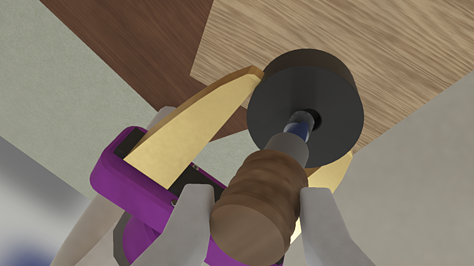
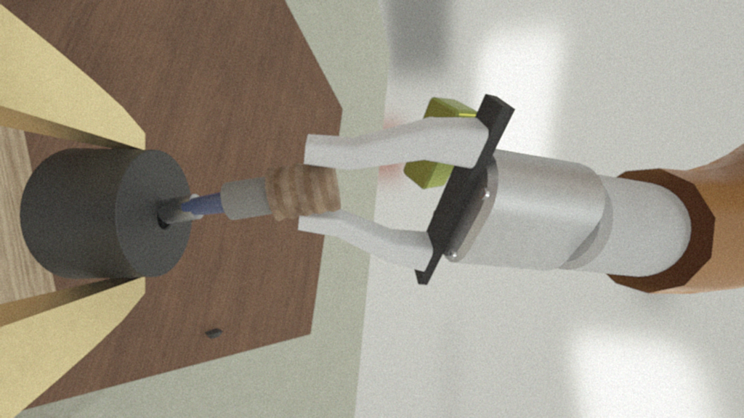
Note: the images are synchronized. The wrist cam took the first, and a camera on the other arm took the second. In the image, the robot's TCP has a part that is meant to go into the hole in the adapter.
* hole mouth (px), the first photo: [308, 120]
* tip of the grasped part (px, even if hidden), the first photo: [302, 121]
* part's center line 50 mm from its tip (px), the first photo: [269, 187]
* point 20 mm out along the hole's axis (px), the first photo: [308, 143]
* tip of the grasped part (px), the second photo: [166, 211]
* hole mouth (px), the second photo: [165, 216]
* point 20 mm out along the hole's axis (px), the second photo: [215, 216]
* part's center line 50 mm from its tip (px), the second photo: [285, 192]
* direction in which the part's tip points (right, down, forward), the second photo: [-0.99, 0.16, -0.03]
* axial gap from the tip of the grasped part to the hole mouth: 0.11 cm
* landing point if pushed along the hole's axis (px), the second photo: [163, 211]
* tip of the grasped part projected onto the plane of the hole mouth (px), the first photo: [302, 120]

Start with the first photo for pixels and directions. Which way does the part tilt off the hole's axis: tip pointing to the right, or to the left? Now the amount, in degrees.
right, 10 degrees

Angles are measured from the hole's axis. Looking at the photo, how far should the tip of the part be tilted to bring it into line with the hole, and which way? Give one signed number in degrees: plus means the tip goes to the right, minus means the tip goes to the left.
-10°

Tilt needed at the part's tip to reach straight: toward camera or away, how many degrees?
Toward, 2°
